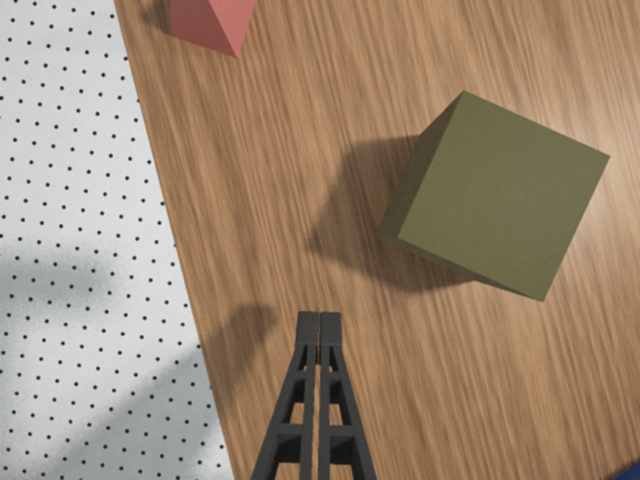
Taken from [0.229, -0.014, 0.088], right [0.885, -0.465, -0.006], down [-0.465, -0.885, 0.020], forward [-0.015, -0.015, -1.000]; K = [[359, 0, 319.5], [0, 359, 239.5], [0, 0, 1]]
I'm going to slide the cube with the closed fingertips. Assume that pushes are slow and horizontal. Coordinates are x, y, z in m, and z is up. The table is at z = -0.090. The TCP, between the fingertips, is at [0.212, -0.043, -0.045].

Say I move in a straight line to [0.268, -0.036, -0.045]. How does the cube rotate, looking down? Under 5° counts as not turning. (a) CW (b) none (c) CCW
b
